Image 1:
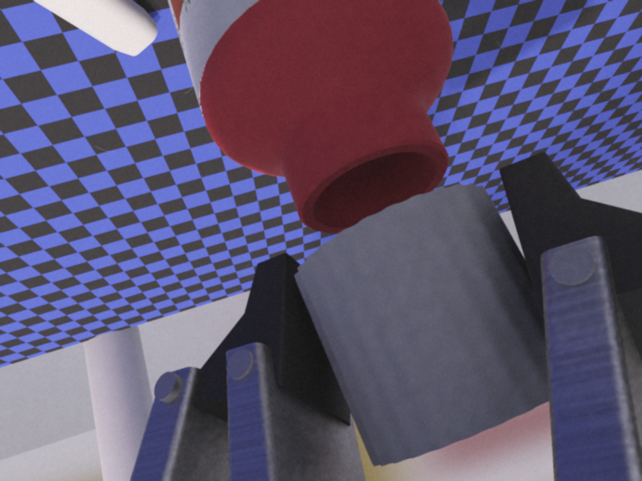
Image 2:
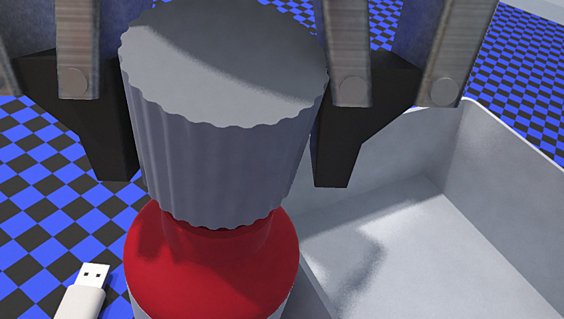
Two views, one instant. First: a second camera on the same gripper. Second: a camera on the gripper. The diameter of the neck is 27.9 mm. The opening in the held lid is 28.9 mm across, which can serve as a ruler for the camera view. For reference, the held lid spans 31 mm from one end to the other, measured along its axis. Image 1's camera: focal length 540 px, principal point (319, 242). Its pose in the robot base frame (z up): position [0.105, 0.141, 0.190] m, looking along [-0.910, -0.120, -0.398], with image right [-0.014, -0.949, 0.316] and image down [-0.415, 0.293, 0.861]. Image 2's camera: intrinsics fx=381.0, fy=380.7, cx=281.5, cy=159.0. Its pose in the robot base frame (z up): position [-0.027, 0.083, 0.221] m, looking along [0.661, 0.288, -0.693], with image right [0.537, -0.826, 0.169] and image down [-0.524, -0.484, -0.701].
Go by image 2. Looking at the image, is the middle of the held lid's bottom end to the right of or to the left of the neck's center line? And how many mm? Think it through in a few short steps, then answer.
Leading end at (220, 161), neck at (219, 191)
Gap along the axis ≈ 9.3 mm
Pushed straight on, it lands at (218, 188)
Its miss has a component of 1.9 px to the left
Scale that way ≈ 4.14 px/mm
Offset = 1.9 / 4.14 = 0.5 mm
Final answer: 0.5 mm left
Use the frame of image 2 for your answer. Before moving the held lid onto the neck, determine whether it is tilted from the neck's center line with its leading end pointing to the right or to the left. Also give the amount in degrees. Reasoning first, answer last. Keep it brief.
Leading end at (220, 161)
30 mm back along its center line: (229, 54)
If it were straight, that would be at (230, 41)
The difference has a component of 0.1 px to the left
At about 5.96 px/mm, that's 0.1 / 5.96 = 0.0 mm
Its rear end leans asin(0.0 / 30) = 0° that way
Final answer: 0°
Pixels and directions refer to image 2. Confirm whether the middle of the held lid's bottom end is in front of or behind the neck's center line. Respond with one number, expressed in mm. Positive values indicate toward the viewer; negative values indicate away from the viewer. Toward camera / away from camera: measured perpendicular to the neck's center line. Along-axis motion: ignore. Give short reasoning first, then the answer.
Image 2: leading end at (220, 161), neck at (219, 191)
Image 1: leading end at (390, 239), neck at (375, 193)
Let g be the gap along the axis, d the offset away from image 2's camera, and s the offset to the right in image 2
s ≈ -0.5 mm
In image 2 it looks 6.8 mm out along the axis: 0.64 g + 0.77 d = 6.8
In image 1 it looks 8.0 mm out along the axis: 0.9 g - 0.41 d - 0.15 s = 8.0
Solving: g = 9.3 mm, d = 1.1 mm
Final answer: -1.1
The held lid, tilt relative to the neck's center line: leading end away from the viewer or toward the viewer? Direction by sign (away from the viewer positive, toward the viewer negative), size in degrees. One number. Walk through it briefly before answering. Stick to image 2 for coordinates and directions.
Leading end at (220, 161)
30 mm back along its center line: (229, 54)
If it were straight, that would be at (230, 41)
The difference has a component of 11.4 px toward the viewer
At about 2.96 px/mm, that's 11.4 / 2.96 = 3.9 mm
Its rear end leans asin(3.9 / 30) = 7° that way, so its leading end points away from the viewer
Final answer: 7
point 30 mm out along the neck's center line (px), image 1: (445, 355)
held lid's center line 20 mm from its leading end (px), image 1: (444, 351)
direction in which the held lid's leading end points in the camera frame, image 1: [-0.39, -0.88, 0.29]
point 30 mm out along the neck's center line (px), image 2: (228, 89)
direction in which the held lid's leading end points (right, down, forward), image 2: [-0.17, 0.60, 0.78]
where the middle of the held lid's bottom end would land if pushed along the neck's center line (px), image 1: (370, 193)
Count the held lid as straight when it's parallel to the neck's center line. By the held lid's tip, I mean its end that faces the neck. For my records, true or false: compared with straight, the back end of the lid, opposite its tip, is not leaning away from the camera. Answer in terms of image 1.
False
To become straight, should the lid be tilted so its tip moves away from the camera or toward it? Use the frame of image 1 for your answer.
It should be tilted so its tip moves away from the camera.
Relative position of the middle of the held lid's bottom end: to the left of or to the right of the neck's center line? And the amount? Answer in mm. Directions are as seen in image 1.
0.8 mm left
